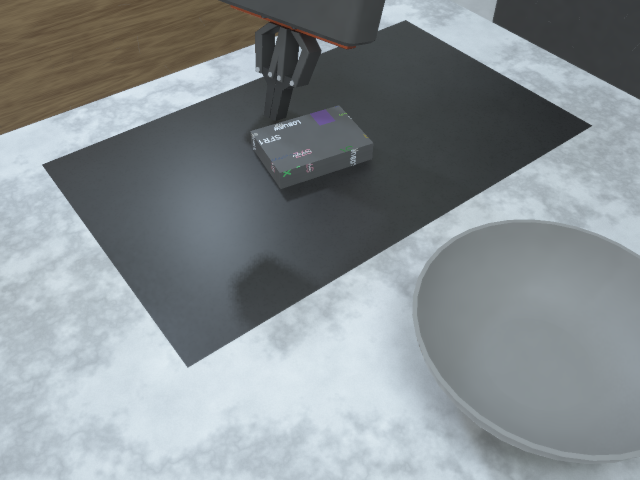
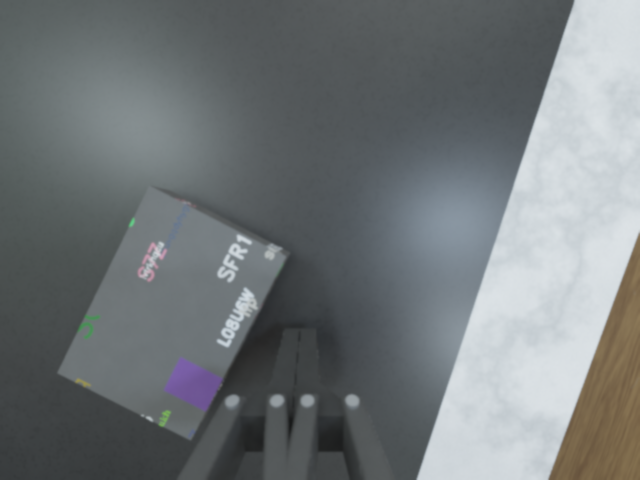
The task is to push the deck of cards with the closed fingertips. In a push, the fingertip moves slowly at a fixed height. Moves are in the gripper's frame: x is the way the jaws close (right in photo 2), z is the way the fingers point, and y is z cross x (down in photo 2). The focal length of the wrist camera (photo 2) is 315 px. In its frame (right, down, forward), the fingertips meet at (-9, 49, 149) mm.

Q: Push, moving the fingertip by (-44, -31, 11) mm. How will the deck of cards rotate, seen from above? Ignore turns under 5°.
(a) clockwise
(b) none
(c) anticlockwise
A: c

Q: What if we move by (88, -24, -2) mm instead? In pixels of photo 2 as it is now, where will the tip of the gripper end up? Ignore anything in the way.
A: (499, 302)

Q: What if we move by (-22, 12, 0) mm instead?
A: (256, 364)
